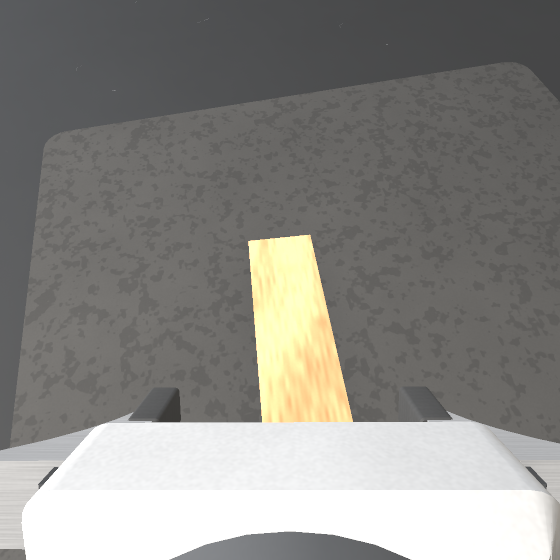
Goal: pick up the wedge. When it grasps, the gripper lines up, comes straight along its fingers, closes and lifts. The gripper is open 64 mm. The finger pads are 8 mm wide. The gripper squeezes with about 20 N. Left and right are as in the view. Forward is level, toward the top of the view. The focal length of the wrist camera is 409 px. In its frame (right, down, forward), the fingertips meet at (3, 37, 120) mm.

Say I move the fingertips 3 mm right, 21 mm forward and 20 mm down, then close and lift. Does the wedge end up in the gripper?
Yes.

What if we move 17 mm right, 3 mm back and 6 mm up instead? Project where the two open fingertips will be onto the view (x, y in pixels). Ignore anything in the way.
(236, 408) and (467, 407)

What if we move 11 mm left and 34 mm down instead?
(172, 427) and (346, 427)

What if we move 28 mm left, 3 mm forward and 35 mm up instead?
(25, 353) and (307, 351)
